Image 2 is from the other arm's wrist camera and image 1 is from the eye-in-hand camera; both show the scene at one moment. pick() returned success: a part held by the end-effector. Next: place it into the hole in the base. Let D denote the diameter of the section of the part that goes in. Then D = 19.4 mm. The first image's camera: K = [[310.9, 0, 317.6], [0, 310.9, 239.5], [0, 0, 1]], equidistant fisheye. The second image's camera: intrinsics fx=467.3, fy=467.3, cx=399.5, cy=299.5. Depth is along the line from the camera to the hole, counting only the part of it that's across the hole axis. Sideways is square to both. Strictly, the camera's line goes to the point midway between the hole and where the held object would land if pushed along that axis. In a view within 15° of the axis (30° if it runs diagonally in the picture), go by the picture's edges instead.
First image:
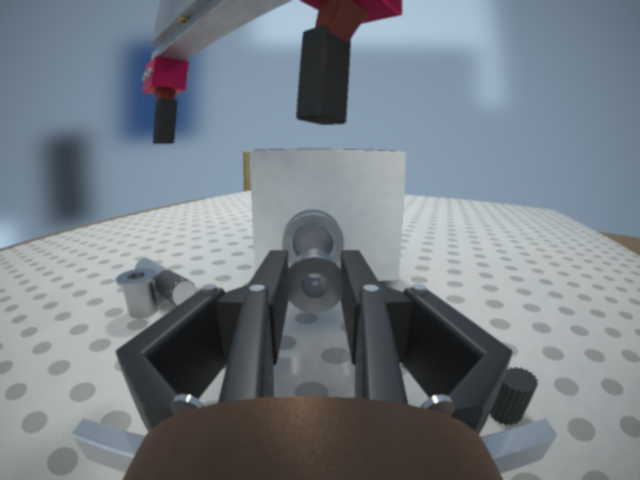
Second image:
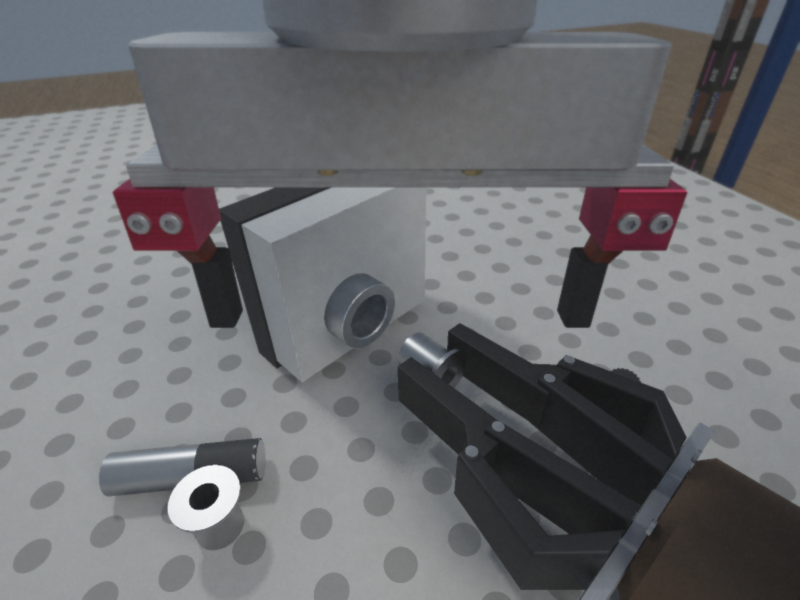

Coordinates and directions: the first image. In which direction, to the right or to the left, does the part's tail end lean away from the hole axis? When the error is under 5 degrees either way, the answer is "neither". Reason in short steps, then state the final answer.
Leading end at (314, 267)
20 mm back along its center line: (314, 282)
If it were straight, that would be at (316, 282)
The difference has a component of 1.6 px to the left
At about 2.29 px/mm, that's 1.6 / 2.29 = 0.7 mm
Its tail end leans asin(0.7 / 20) = 2° that way, so its leading end points to the right
=> neither
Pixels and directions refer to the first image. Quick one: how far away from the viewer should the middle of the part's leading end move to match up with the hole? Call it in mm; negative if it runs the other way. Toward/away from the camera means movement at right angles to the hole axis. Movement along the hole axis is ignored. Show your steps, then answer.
The first image: leading end at (314, 267), hole at (313, 244)
The second image: leading end at (412, 349), hole at (370, 317)
Let g be the gap along the axis, d the offset away from the first image's camera, and s the offset to the right in the first image
s ≈ -0.4 mm
In the first image it looks 11.4 mm out along the axis: 0.27 g + 0.96 d = 11.4
In the second image it looks 25.8 mm out along the axis: 0.81 g + 0.5 d + 0.31 s = 25.8
Solving: g = 29.9 mm, d = 3.5 mm
=> -3.5
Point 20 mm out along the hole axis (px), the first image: (314, 254)
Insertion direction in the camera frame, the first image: [-0.04, -0.26, 0.97]
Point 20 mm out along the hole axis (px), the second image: (397, 335)
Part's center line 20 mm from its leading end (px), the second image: (442, 371)
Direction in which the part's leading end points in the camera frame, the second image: [-0.69, -0.44, 0.58]
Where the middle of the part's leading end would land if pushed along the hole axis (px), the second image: (370, 322)
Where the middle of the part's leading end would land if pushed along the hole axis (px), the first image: (313, 249)
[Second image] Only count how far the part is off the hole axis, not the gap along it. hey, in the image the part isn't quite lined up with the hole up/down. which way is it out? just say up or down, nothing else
down
